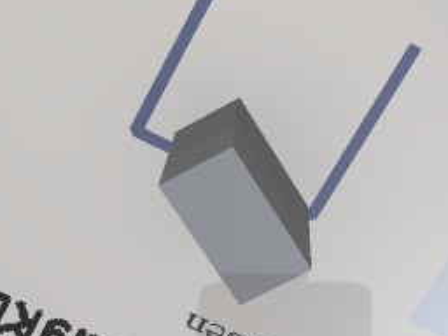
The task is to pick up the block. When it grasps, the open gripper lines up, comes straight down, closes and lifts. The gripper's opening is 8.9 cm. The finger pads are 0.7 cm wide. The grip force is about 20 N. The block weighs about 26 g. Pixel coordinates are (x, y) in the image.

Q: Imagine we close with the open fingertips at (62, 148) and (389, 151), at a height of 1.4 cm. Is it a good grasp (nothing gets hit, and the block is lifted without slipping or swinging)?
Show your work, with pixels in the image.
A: Way in: clear.
The fingers overlap it by 2.0 cm from their tips.
Width at the pads: 2.5 cm
Once gripped, the pads press on it about 10° from head-on.
Weight: about 26 g
Center of mass: (239, 197), 1.4 cm horizontally from the middle of where it's gripped
The pads can hold that.
Answer: Yes.
